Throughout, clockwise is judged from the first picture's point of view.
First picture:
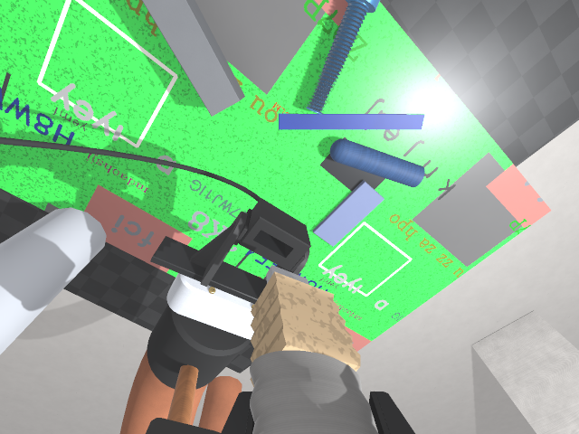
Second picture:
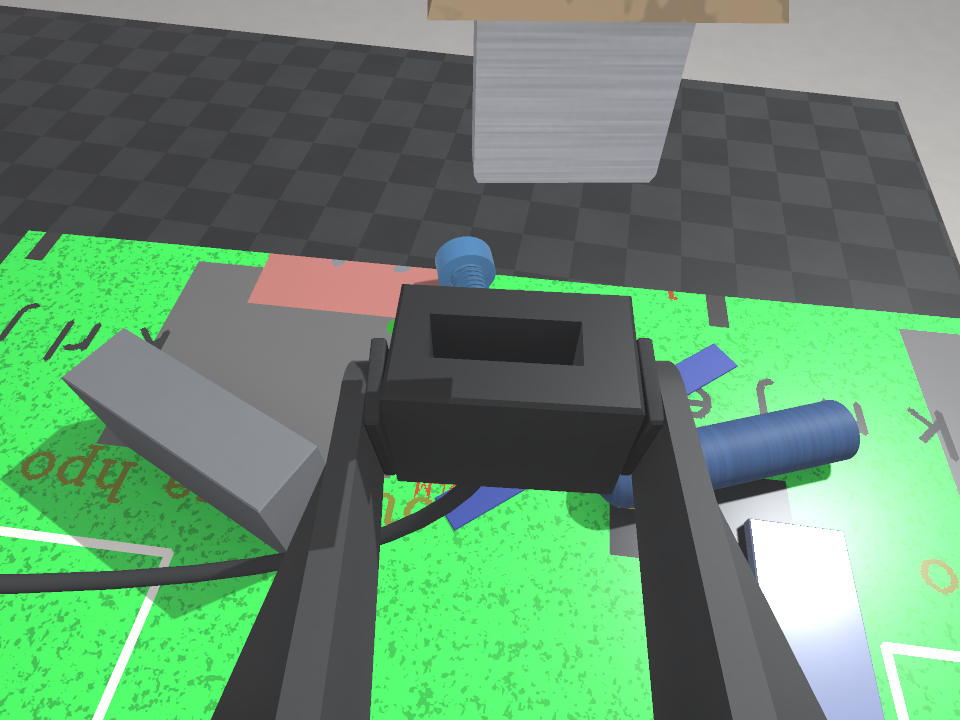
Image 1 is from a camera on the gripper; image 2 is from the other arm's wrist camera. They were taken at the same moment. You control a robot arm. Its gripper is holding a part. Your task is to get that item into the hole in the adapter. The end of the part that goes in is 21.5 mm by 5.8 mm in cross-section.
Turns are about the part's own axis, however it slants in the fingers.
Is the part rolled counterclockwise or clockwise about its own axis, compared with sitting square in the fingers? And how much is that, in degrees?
clockwise, 29 degrees
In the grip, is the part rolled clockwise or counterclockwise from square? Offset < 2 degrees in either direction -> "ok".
clockwise
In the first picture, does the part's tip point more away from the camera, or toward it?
away
